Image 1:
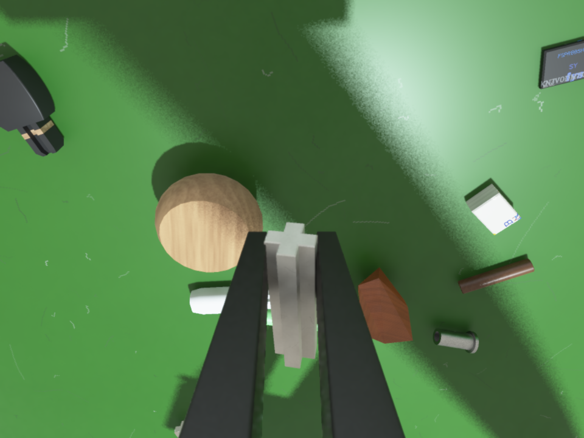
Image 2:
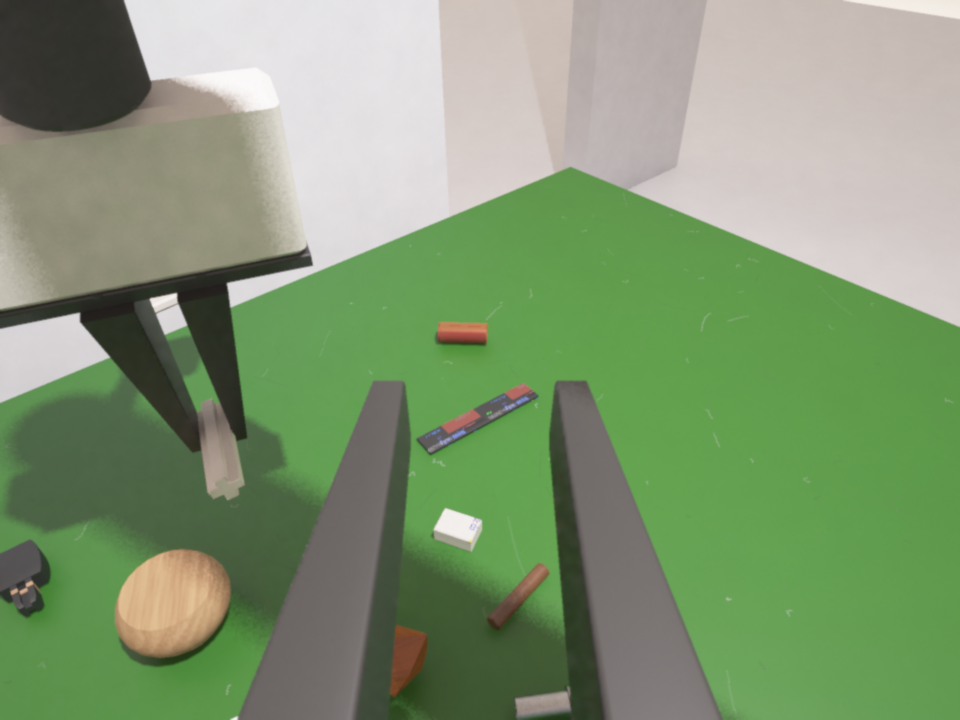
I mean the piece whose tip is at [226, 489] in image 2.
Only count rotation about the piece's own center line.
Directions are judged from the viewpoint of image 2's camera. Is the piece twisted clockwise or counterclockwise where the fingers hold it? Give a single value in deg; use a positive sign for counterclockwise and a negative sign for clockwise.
11

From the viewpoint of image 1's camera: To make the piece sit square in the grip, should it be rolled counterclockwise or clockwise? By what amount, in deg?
counterclockwise, 11°

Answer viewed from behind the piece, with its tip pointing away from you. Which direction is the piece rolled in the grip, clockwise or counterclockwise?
clockwise

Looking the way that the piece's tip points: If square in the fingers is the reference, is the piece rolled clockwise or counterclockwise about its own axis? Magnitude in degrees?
clockwise, 11°
